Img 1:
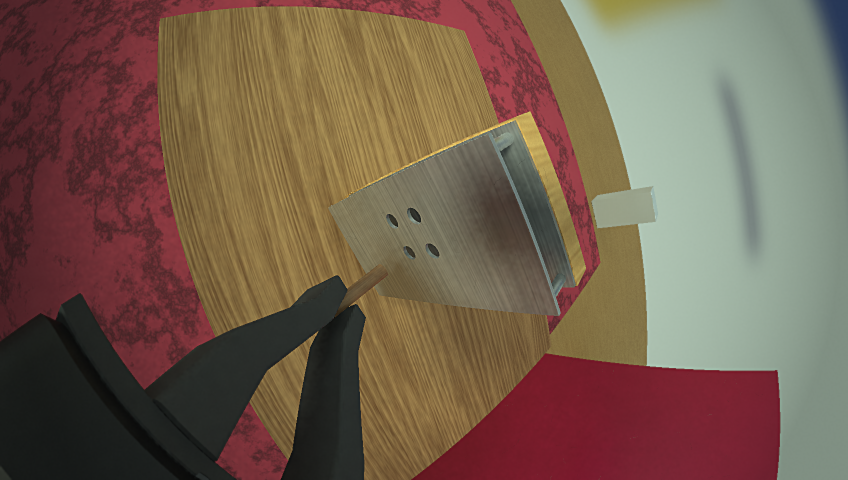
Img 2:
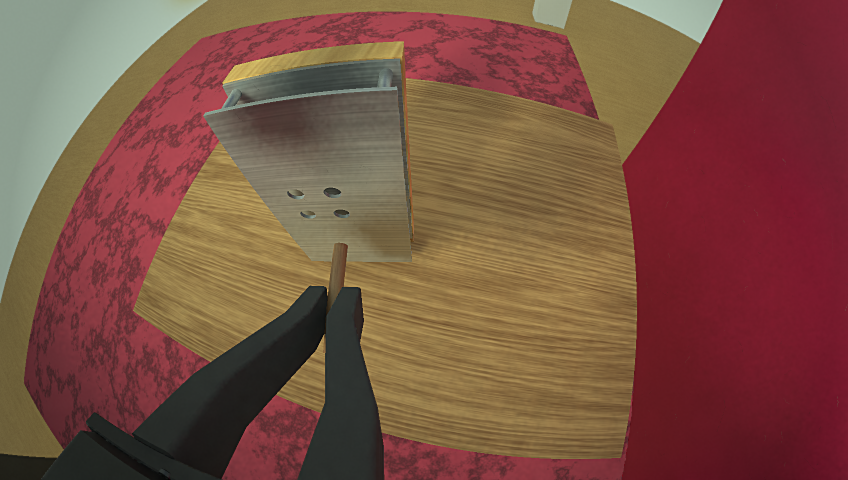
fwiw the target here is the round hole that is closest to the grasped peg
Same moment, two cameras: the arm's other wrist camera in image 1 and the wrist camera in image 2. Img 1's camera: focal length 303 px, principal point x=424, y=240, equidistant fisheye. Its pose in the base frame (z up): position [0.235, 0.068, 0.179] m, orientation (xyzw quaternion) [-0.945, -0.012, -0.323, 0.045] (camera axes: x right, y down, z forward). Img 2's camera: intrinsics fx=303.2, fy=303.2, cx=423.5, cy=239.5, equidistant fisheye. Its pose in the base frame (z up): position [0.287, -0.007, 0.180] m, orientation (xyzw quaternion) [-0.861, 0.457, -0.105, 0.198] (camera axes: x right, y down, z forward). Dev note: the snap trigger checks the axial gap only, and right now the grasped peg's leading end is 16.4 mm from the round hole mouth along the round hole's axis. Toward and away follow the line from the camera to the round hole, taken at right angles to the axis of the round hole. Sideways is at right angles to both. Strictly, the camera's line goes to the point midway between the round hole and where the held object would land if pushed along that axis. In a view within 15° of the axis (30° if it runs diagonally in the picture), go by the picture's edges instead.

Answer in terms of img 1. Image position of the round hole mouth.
x=409, y=252
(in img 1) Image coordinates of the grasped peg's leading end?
x=382, y=270
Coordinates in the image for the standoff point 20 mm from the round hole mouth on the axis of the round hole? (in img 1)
x=383, y=273
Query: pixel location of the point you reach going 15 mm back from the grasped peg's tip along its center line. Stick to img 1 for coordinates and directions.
x=362, y=286
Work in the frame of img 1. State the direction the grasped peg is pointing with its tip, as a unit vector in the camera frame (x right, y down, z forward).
[0.66, -0.52, 0.55]
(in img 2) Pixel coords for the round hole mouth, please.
x=341, y=213
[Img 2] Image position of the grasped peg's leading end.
x=340, y=245
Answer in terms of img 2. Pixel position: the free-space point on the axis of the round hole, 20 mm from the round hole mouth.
x=337, y=247
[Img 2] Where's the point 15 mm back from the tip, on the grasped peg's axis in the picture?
x=337, y=272
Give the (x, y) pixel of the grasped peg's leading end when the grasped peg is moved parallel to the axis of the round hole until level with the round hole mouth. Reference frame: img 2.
x=344, y=218
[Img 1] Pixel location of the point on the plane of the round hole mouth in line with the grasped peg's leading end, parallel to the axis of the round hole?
x=403, y=253
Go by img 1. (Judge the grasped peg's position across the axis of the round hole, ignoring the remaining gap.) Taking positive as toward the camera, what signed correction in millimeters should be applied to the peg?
+5.2 mm
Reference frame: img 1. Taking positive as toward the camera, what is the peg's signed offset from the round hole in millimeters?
-5.2 mm
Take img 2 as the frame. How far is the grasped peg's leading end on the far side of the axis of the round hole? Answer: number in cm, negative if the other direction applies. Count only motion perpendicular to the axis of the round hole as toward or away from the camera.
0.51
